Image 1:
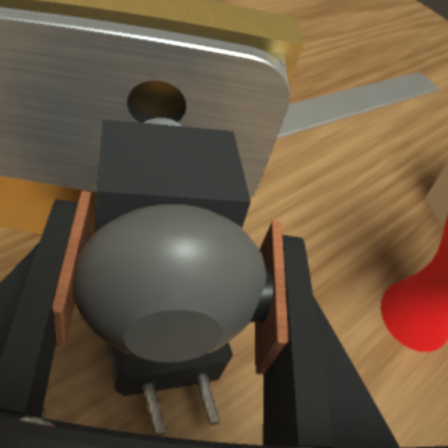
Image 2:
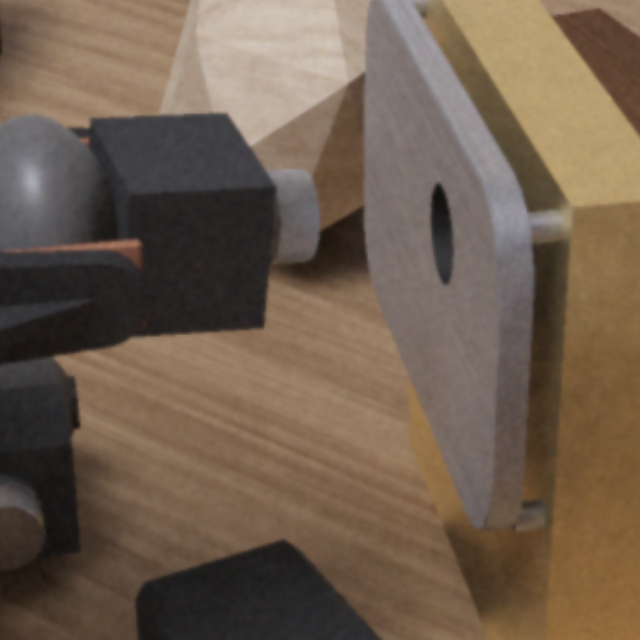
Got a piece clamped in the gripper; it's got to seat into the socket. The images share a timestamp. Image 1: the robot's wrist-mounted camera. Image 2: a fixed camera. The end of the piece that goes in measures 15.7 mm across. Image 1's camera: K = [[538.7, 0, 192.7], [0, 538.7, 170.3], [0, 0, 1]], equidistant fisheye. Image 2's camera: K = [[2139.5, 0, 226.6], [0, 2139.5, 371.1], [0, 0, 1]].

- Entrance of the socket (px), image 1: [156, 104]
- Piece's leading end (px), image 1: [159, 142]
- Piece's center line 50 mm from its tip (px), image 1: [170, 302]
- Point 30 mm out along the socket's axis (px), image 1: [144, 176]
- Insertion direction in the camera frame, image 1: [0.05, -0.70, 0.71]
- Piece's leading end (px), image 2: [305, 215]
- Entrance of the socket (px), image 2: [441, 233]
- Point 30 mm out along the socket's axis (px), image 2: [269, 249]
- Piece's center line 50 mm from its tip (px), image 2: [12, 231]
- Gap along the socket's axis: 24 mm
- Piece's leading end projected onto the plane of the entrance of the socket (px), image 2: [446, 203]
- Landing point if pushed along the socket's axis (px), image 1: [168, 87]

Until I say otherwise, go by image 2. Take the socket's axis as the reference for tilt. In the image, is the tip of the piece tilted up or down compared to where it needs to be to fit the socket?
down

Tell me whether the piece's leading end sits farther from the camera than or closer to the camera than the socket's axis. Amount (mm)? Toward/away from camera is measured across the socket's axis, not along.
Closer, 5 mm

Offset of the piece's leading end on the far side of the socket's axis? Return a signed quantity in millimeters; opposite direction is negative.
-5

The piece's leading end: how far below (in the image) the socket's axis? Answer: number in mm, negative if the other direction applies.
-5

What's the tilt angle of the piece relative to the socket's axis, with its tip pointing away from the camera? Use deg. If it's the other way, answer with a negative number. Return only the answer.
9

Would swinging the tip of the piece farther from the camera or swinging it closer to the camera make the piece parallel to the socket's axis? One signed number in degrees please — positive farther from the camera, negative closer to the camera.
-9

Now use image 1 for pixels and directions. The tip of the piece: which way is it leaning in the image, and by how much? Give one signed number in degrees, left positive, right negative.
7°

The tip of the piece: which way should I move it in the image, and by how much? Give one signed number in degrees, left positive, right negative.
-7°
